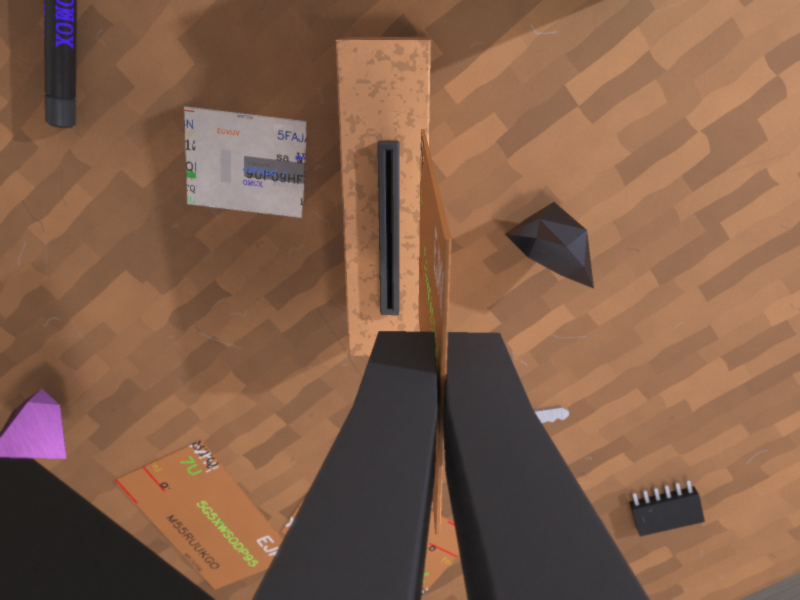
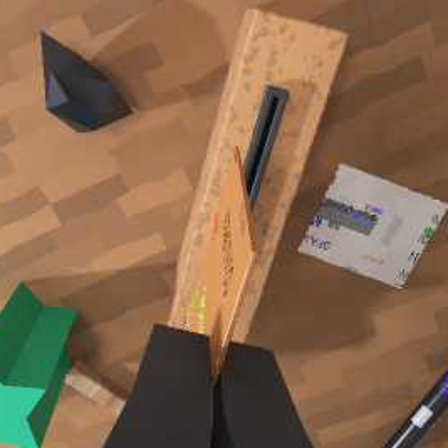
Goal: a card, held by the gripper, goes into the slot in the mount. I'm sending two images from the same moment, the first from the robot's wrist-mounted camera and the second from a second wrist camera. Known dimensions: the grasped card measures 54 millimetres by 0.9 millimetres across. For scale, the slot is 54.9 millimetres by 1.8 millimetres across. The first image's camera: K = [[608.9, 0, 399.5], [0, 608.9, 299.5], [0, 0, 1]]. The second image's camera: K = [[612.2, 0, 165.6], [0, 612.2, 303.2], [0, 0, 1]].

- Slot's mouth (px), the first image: (388, 234)
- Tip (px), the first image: (421, 227)
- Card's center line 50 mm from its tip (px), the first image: (430, 303)
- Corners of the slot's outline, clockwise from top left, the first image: (385, 152), (391, 152), (392, 308), (386, 308)
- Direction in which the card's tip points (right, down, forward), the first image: [-0.01, -0.43, 0.90]
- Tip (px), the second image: (210, 240)
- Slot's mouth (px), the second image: (250, 185)
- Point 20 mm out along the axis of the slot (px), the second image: (256, 203)
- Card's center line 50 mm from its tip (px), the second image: (207, 315)
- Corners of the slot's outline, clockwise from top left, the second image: (273, 98), (279, 99), (229, 263), (223, 262)
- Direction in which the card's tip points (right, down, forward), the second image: [0.08, -0.40, 0.91]
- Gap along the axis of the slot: 27.8 mm
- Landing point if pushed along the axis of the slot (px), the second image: (207, 212)
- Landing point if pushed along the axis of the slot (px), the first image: (421, 200)
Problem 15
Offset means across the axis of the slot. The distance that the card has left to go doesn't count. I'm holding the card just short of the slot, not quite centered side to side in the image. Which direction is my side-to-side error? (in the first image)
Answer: Rightward.
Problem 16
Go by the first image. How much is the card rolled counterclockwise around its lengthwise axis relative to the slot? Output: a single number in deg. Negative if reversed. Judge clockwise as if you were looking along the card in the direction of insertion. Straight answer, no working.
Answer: 0.0
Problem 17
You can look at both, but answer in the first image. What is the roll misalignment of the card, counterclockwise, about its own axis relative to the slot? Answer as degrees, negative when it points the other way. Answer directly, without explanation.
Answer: 0.0
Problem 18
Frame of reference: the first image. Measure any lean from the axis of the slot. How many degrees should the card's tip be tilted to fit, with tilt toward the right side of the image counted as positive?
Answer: 2.5°
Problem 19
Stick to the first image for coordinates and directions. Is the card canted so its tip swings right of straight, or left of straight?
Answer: Left
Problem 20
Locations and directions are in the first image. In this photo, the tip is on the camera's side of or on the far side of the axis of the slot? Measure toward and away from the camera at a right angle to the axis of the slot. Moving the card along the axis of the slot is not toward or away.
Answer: Camera's side
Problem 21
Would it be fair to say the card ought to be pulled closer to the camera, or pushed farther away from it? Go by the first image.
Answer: pushed
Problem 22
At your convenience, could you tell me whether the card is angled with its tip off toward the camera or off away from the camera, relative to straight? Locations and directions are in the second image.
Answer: Away
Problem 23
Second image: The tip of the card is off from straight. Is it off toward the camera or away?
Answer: away
